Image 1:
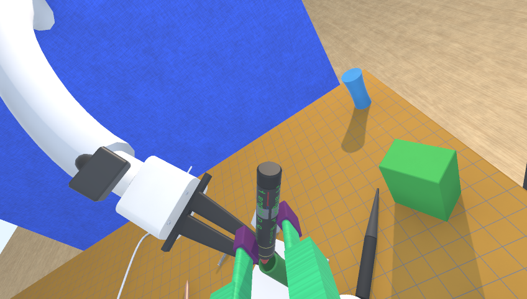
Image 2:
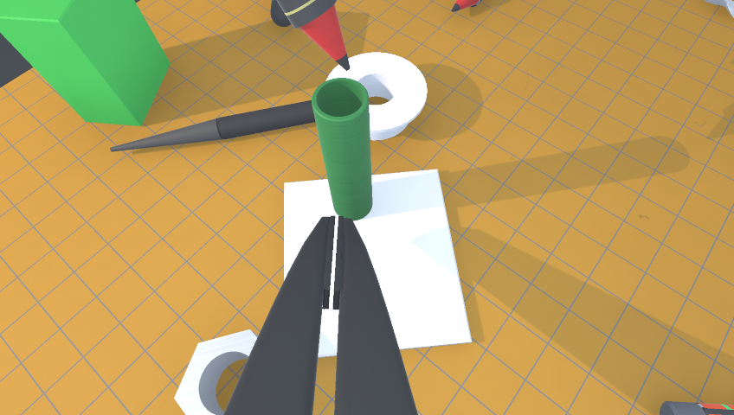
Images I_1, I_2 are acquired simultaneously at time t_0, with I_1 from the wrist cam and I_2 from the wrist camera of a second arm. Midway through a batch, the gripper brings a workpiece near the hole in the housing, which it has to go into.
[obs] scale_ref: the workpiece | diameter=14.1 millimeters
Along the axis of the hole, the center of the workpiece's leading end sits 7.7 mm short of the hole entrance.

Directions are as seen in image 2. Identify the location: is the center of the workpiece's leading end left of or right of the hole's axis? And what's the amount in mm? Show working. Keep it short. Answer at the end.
Leading end at (348, 69), hole at (340, 98)
Gap along the axis ≈ 7.7 mm
Pushed straight in, it lands at (349, 87)
Its miss has a component of 10.8 px right
Scale that way ≈ 3.22 px/mm
Offset = 10.8 / 3.22 = 3.4 mm
Answer: 3.4 mm right
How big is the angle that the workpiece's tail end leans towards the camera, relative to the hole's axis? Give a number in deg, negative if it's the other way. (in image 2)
-25
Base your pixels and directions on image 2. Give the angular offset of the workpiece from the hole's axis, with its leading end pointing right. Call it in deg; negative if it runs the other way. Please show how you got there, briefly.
Leading end at (348, 69)
20 mm back along its center line: (310, 6)
If it were straight, that would be at (342, 10)
The difference has a component of 31.8 px left
At about 3.81 px/mm, that's 31.8 / 3.81 = 8.3 mm
Its tail end leans asin(8.3 / 20) = 25° that way, so its leading end points right
Answer: 25
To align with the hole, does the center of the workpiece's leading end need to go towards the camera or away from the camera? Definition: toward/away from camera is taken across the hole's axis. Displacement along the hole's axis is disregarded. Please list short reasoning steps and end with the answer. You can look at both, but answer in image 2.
Image 2: leading end at (348, 69), hole at (340, 98)
Image 1: leading end at (264, 264), hole at (267, 261)
Let g be the gap along the axis, d the offset away from image 2's camera, and s the offset to the right in image 2
s ≈ 3.4 mm
In image 2 it looks 7.9 mm out along the axis: 0.68 g + 0.74 d - 0.01 s = 7.9
In image 1 it looks 1.2 mm out along the axis: 0.6 g - 0.8 d - 0.09 s = 1.2
Solving: g = 7.6 mm, d = 3.8 mm
Answer: towards
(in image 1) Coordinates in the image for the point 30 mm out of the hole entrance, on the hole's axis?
(246, 248)
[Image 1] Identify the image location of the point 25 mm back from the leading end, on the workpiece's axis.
(265, 245)
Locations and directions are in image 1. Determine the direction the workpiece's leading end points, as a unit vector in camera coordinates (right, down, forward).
[-0.03, 0.81, 0.59]
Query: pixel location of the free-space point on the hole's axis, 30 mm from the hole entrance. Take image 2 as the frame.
(329, 13)
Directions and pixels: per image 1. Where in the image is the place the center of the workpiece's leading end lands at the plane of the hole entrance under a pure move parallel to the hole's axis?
(269, 267)
